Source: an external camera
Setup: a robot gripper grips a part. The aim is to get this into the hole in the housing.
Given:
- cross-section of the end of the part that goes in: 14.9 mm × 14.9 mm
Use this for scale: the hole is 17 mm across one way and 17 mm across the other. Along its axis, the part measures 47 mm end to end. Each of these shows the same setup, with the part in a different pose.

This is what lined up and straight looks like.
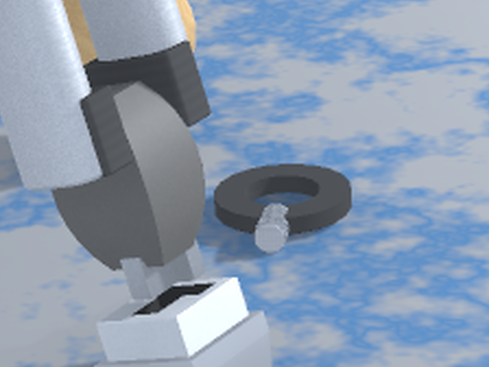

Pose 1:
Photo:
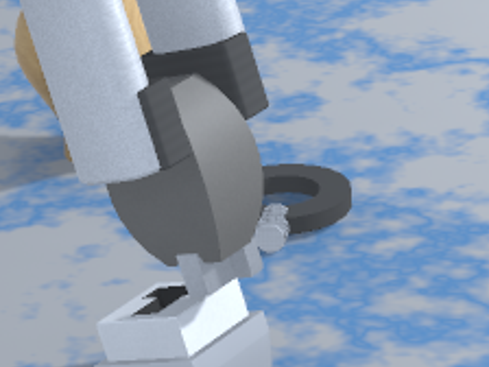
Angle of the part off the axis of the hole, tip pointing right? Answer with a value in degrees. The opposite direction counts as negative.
0

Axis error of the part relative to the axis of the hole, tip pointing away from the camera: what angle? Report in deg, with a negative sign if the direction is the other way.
0

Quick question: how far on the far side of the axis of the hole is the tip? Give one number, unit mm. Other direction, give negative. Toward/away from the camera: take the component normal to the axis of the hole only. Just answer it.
-11

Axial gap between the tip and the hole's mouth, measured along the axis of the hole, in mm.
3 mm

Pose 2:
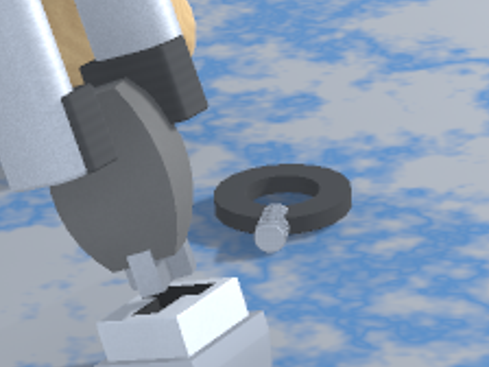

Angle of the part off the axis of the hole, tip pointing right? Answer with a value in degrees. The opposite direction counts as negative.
2

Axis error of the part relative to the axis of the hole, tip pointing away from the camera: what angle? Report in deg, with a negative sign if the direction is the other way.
-4

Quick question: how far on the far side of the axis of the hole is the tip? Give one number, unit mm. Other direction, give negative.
1

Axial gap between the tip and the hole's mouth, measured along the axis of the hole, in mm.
3 mm

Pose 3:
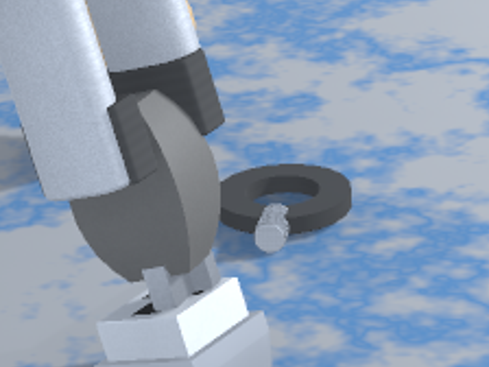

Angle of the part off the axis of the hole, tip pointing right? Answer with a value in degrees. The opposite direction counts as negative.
0

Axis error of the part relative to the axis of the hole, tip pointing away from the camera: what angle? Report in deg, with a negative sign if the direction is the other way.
0

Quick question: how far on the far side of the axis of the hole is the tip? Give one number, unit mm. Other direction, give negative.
-2

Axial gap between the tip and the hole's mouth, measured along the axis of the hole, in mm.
0 mm

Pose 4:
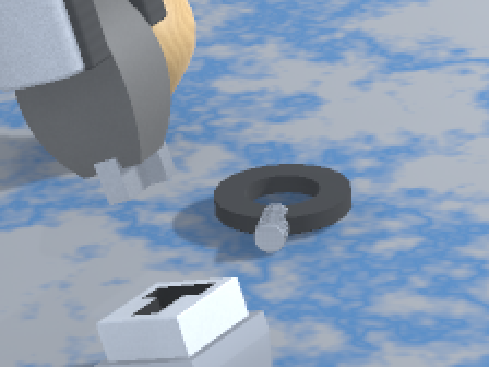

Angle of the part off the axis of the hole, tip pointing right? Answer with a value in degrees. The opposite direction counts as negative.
3

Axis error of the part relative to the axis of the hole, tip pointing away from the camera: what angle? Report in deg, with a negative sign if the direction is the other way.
-2

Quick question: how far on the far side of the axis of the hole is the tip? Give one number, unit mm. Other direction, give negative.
-5

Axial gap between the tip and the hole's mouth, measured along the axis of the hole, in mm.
27 mm

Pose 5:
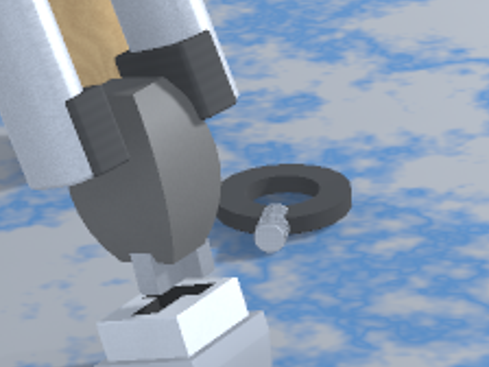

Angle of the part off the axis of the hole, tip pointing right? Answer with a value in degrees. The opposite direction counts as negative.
-4

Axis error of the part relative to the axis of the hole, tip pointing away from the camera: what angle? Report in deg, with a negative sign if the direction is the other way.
4

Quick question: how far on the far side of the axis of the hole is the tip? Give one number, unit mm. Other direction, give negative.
-2

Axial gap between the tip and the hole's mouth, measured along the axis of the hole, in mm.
4 mm

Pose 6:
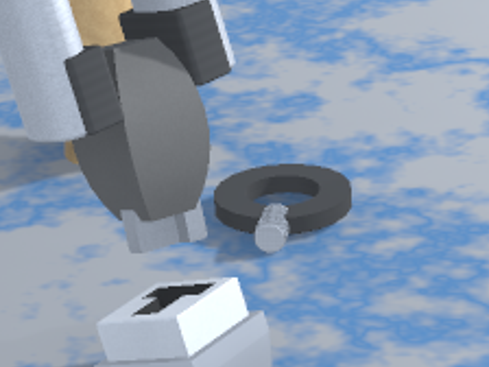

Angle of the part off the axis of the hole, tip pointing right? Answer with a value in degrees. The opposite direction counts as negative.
-5

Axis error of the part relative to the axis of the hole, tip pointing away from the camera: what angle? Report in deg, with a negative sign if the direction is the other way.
-6

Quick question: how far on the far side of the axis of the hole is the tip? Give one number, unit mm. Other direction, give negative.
9

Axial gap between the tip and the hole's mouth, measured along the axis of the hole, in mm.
10 mm
